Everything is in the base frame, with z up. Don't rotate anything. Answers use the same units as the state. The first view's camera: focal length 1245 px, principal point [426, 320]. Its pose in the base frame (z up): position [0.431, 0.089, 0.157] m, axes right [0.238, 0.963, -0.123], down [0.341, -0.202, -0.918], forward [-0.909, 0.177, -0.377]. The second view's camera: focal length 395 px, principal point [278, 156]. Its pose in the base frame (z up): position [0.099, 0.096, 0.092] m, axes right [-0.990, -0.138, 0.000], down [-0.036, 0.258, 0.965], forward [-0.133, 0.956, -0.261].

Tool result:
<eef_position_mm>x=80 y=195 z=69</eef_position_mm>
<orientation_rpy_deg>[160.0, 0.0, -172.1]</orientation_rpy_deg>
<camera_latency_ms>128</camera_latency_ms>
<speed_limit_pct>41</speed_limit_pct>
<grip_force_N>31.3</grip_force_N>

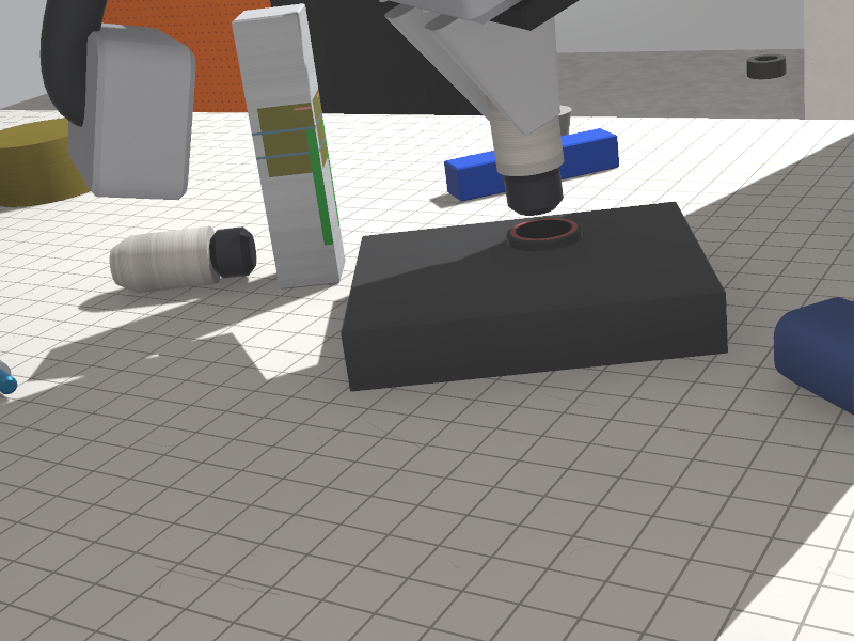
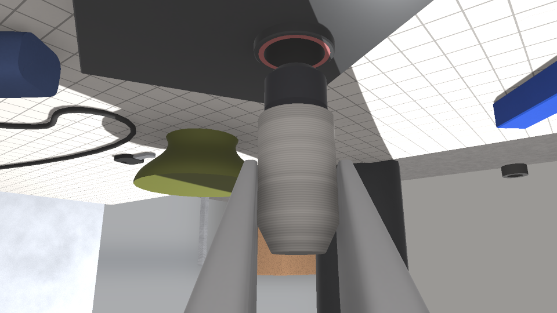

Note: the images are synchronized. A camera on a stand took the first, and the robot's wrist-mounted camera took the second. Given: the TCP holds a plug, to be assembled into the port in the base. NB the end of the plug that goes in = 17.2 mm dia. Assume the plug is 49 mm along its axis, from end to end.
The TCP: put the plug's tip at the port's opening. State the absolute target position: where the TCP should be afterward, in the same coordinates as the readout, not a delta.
x=80 y=197 z=62
